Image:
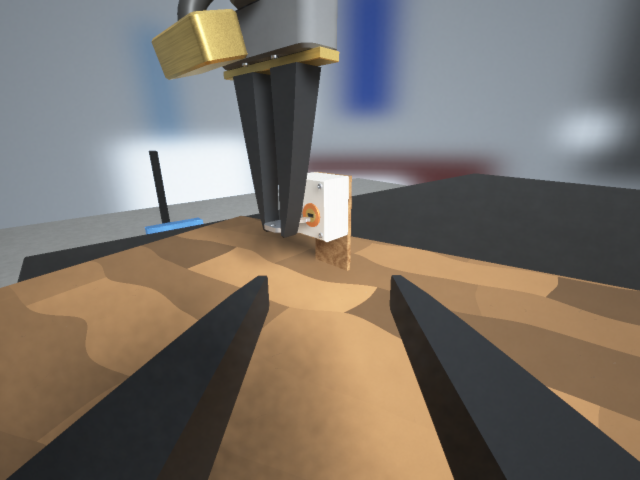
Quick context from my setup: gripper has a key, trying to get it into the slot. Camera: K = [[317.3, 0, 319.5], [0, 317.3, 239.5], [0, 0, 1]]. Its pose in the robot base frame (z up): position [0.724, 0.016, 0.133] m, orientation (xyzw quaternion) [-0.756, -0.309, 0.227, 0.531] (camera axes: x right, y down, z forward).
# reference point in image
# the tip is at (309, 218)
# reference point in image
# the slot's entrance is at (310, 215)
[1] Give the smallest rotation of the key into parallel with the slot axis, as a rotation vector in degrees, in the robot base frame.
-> [1, 0, 0]
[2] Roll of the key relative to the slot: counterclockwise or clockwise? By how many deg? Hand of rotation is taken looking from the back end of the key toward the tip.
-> Unclear from this view: probably between 11 deg clockwise and 37 deg counterclockwise. A closer look or another angle would help.
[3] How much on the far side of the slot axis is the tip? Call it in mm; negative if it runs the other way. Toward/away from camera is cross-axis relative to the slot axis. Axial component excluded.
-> 0.9
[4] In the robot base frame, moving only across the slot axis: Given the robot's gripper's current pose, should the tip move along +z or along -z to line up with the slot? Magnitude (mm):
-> +z, 2.8 mm
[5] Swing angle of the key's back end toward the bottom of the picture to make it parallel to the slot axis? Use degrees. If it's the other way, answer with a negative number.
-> 1
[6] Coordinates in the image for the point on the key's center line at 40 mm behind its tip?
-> (273, 227)
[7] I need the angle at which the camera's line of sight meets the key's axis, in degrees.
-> 49 deg
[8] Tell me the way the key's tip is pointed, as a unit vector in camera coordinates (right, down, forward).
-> [0.71, -0.22, 0.67]
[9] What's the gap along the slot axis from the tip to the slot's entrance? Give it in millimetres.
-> 1.1 mm
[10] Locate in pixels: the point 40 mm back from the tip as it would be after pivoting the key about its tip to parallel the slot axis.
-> (273, 228)
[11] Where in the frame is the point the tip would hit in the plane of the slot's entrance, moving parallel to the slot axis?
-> (310, 218)
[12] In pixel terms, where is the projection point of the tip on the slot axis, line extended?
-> (309, 215)
